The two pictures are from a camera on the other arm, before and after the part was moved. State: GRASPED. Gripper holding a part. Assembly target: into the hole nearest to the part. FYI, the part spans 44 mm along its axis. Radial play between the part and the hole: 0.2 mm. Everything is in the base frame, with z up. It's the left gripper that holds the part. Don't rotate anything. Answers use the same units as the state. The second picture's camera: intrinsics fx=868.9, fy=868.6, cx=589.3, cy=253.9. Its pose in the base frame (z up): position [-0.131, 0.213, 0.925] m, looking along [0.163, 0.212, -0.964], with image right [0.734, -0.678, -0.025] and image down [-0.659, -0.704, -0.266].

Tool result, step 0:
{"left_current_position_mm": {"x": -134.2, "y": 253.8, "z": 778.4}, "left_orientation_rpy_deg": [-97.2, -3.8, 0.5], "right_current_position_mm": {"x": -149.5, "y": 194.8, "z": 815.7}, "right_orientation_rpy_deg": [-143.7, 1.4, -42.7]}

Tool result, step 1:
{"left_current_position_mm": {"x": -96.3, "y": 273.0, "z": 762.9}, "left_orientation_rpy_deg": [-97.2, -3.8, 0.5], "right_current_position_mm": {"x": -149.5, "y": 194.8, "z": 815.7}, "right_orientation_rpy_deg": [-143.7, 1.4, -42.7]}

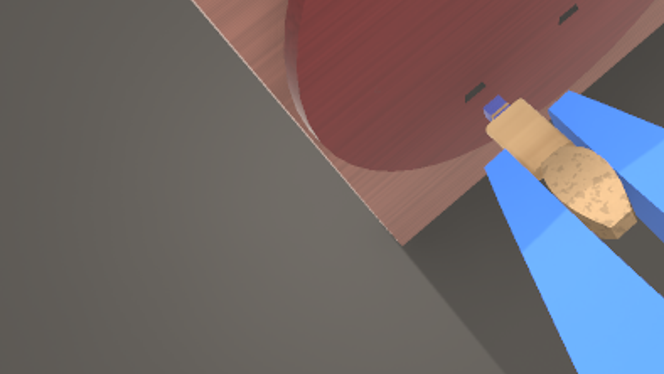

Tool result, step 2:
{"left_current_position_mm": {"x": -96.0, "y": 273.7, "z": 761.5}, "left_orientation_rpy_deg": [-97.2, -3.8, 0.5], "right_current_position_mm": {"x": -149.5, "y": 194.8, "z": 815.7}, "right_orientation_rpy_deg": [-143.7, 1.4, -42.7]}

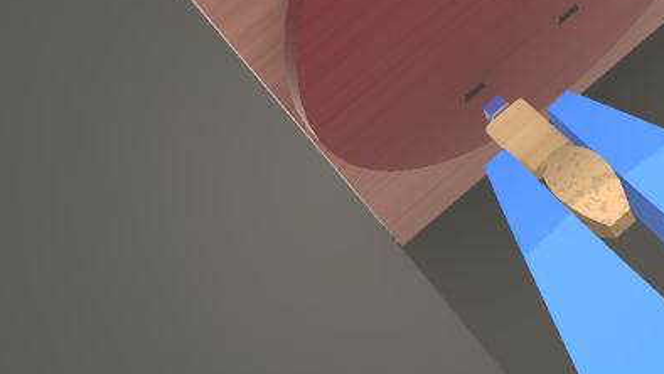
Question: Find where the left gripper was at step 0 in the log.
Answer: {"x": -134.2, "y": 253.8, "z": 778.4}
